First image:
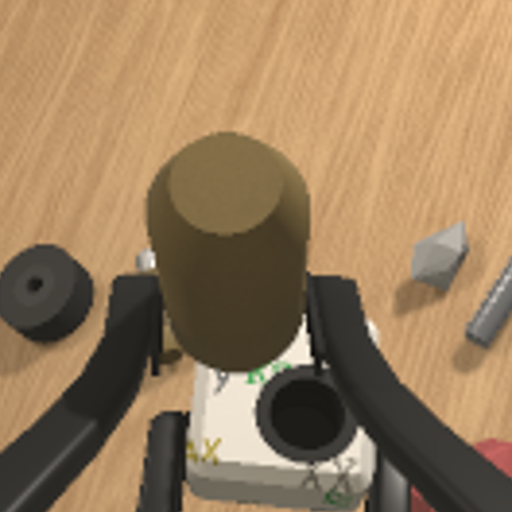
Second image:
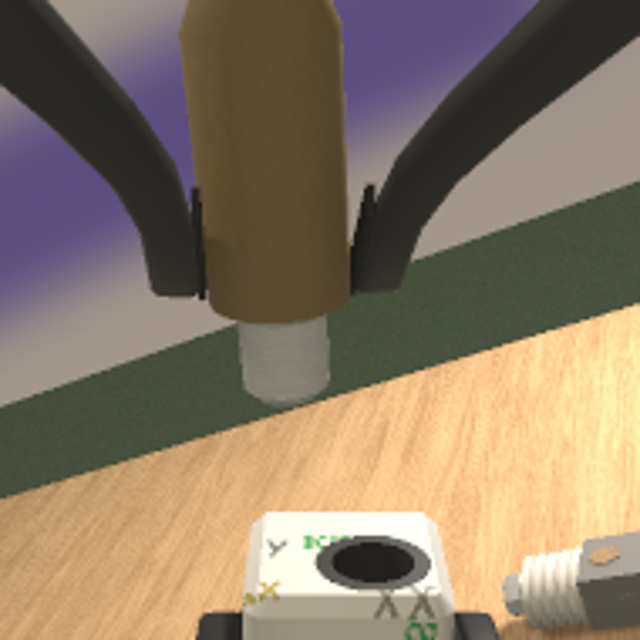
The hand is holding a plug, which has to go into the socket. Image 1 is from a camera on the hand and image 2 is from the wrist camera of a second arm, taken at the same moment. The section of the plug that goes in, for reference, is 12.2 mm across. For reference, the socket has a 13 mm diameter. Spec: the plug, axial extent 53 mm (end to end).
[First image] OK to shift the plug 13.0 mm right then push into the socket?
Not yet. Swing the plug's back end 3° right and 5° farther from the camera, pivoting on its tip. Then make that move, and guide it straight in.
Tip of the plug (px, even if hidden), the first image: (238, 339)
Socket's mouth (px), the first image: (307, 413)
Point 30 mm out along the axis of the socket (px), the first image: (325, 344)
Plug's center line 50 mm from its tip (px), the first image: (226, 195)
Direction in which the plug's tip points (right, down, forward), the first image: [0.05, 0.38, 0.92]
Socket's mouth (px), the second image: (373, 562)
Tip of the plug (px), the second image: (287, 393)
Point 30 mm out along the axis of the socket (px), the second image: (378, 376)
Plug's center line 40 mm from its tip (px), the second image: (264, 87)
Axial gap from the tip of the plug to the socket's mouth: 27.3 mm
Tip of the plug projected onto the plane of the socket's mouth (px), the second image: (289, 560)
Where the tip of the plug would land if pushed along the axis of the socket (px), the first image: (232, 403)

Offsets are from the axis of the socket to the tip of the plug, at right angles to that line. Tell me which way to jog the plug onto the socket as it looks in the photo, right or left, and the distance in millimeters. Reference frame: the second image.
Right, 13.0 millimeters

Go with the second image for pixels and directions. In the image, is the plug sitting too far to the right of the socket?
No
